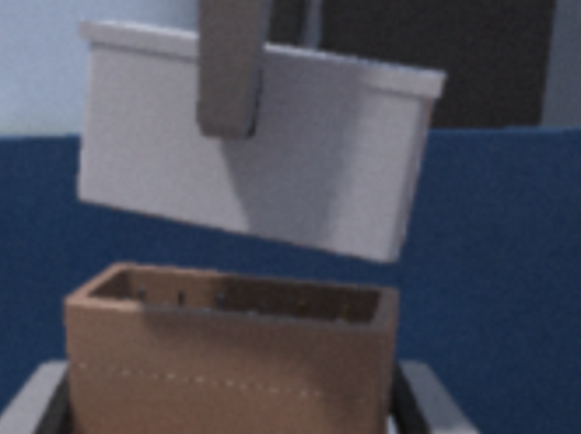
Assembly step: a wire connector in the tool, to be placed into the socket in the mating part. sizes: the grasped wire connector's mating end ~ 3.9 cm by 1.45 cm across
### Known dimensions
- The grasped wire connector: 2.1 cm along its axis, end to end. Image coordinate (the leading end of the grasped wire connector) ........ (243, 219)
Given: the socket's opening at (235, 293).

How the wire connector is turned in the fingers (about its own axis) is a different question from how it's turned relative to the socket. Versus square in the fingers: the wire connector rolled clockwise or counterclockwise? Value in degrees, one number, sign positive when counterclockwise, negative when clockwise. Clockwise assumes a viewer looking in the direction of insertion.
0
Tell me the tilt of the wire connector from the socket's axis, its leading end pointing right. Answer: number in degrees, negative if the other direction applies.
-7
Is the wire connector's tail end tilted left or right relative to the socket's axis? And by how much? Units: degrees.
7° right
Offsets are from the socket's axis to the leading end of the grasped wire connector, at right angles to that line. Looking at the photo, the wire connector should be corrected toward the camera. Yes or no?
No
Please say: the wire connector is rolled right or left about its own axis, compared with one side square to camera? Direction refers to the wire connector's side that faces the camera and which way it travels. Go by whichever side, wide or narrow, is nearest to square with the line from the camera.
Left
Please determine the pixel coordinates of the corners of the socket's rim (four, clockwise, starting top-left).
(82, 296), (123, 267), (383, 290), (371, 325)
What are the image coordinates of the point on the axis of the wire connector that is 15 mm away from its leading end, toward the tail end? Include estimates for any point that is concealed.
(261, 96)
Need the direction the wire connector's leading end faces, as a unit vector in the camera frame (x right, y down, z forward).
[-0.14, 0.93, 0.34]
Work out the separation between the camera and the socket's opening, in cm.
11.8 cm
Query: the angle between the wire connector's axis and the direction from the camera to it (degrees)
77
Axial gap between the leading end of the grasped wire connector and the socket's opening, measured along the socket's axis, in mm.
13 mm
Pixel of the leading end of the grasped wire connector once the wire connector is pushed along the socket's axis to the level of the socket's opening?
(242, 315)
